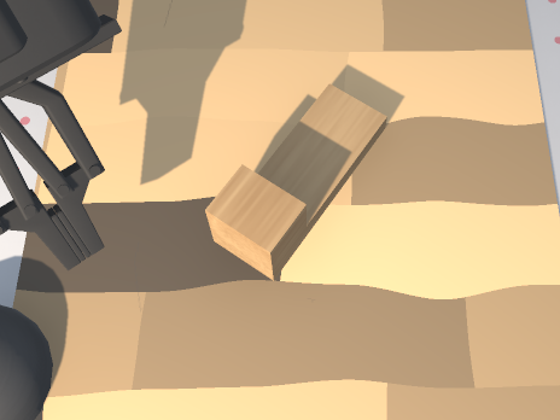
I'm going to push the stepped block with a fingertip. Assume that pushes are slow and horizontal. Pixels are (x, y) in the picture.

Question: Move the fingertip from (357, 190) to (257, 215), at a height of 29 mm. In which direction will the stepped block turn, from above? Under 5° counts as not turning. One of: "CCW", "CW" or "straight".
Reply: CW
